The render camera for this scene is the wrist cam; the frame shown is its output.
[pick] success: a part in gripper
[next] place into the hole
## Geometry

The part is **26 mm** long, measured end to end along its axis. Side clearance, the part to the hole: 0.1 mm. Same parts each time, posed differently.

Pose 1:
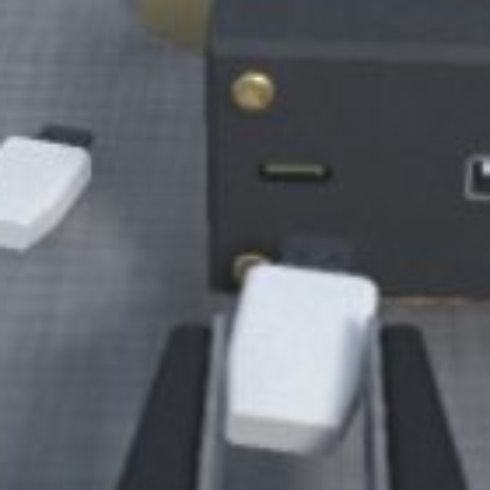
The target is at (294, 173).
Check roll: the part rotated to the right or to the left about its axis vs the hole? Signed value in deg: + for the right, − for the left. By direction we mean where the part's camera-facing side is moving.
3
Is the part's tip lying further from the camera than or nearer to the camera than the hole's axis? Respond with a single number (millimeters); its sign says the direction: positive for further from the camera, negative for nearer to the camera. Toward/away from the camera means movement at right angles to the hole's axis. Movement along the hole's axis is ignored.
1.4
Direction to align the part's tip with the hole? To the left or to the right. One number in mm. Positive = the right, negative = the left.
-3.4
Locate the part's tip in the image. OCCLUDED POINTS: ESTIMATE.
(321, 242)

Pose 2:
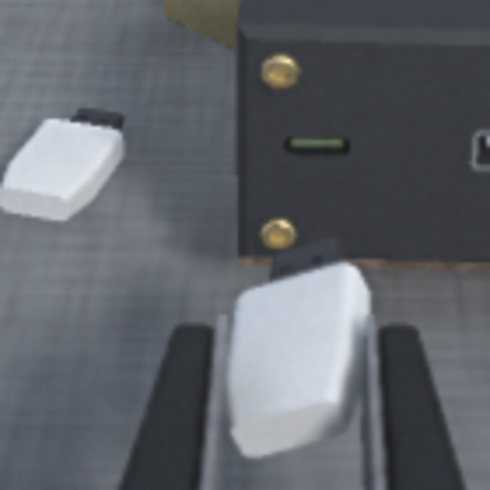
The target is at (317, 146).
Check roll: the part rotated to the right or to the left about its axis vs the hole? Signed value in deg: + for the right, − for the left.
-24
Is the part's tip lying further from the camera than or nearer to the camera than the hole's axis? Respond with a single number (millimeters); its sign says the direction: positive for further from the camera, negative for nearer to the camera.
-3.9
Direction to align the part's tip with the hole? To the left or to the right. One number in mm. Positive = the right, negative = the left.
0.5
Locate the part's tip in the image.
(307, 252)

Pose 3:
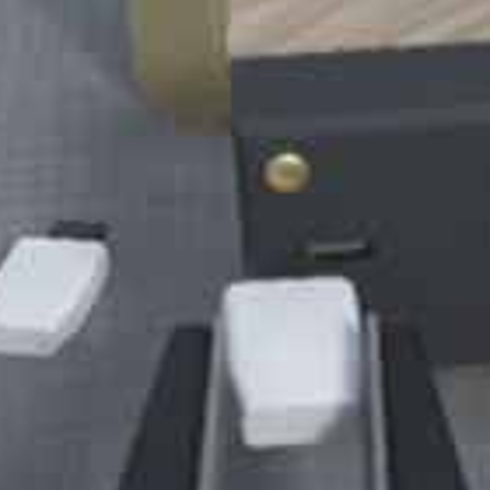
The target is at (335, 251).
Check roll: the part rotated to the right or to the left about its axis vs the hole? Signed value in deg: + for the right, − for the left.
4
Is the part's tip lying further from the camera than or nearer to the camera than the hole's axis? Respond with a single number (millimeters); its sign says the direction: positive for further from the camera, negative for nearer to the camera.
0.6
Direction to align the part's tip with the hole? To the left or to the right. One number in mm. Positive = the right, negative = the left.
5.8
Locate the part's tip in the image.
(283, 262)

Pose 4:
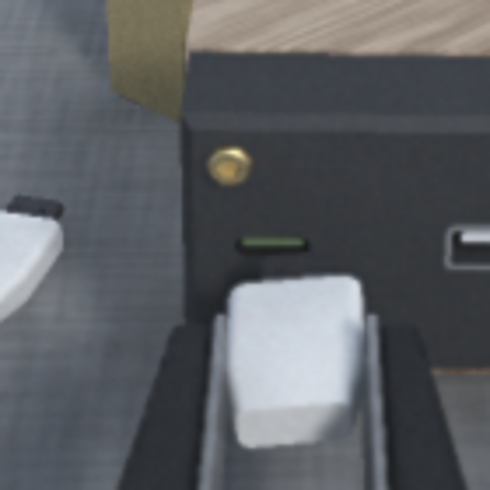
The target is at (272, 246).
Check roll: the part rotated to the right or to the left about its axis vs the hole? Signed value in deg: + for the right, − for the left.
-6
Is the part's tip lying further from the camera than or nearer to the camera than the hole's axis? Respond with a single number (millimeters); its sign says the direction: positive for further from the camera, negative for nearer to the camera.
-2.0
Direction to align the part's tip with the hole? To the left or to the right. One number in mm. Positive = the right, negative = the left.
-2.8
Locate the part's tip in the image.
(297, 261)

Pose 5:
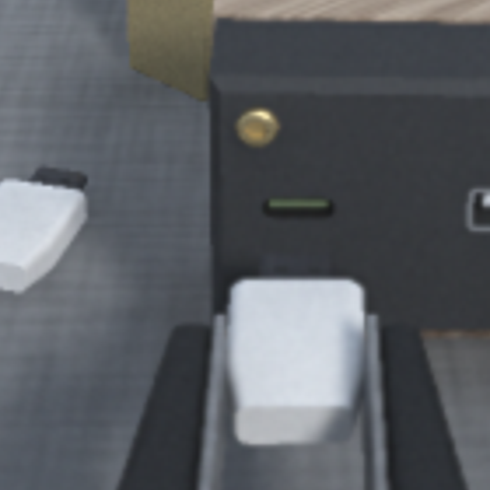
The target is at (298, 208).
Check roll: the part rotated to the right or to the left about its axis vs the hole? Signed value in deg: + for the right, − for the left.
0
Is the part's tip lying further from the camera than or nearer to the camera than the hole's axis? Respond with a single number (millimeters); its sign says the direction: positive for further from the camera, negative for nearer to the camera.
0.0
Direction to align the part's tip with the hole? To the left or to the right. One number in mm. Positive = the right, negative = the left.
0.0
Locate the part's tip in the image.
(297, 261)

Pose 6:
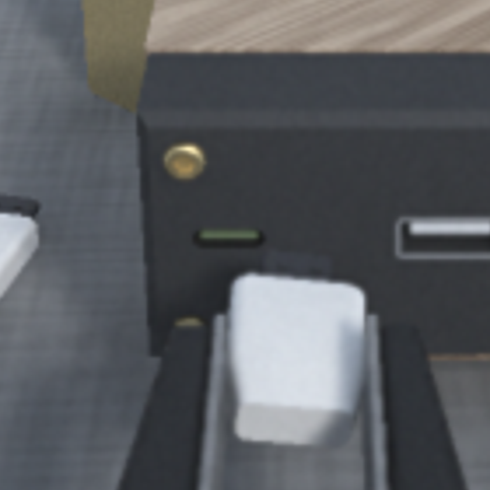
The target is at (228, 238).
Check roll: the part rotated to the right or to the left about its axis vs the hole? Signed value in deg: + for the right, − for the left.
7
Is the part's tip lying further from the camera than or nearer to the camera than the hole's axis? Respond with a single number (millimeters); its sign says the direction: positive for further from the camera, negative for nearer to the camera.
-5.8
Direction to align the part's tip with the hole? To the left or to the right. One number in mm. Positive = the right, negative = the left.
-8.0
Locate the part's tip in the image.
(297, 261)
